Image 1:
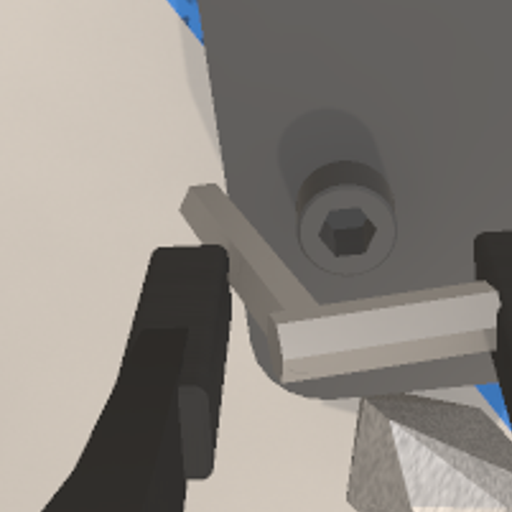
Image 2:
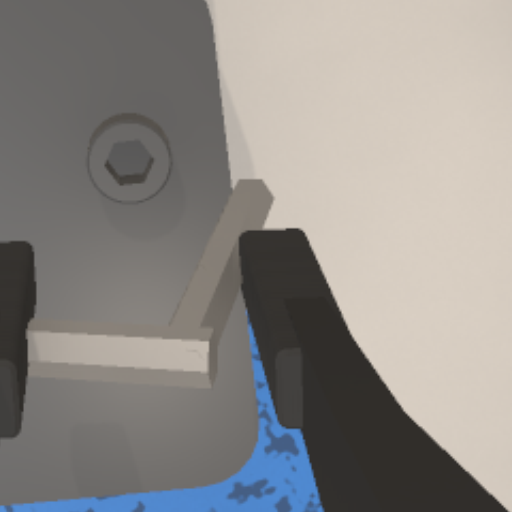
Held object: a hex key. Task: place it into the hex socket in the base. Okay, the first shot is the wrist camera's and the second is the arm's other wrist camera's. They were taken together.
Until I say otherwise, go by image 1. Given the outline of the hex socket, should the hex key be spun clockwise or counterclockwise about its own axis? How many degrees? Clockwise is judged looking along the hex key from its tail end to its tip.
counterclockwise, 4 degrees

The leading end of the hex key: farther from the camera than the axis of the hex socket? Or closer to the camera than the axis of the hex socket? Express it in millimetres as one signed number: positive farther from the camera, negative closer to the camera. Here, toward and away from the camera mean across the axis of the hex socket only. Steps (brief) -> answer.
Tip at (204, 206), hex socket at (347, 232)
Gap along the axis ≈ 1.9 mm
Pushed straight in, it lands at (204, 199)
Its miss has a component of 31.4 px closer to the camera
Scale that way ≈ 7.93 px/mm
Offset = 31.4 / 7.93 = 4.0 mm
=> -4.0

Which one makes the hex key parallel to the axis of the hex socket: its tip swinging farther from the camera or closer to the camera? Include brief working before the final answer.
Tip at (204, 206)
50 mm back along its center line: (318, 354)
If it were straight, that would be at (176, 453)
The difference has a component of 87.8 px closer to the camera
At about 10.4 px/mm, that's 87.8 / 10.4 = 8.4 mm
Its tail end leans asin(8.4 / 50) = 10° that way, so its tip points farther from the camera
=> closer

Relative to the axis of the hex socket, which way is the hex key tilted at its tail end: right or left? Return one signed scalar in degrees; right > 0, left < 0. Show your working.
Tip at (204, 206)
50 mm back along its center line: (318, 354)
If it were straight, that would be at (176, 453)
The difference has a component of 140.7 px right
At about 11.94 px/mm, that's 140.7 / 11.94 = 11.8 mm
Its tail end leans asin(11.8 / 50) = 14° that way, so its tip points left
=> +14
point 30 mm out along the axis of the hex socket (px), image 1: (359, 365)
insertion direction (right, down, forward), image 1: [0.05, -0.34, 0.94]
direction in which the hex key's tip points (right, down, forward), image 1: [-0.18, -0.16, 0.97]
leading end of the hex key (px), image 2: (252, 196)
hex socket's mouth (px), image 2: (129, 162)
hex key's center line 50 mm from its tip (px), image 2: (177, 370)
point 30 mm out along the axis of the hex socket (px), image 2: (131, 207)
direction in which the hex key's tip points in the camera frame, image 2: [0.32, -0.28, 0.91]
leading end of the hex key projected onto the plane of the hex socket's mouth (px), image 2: (250, 193)
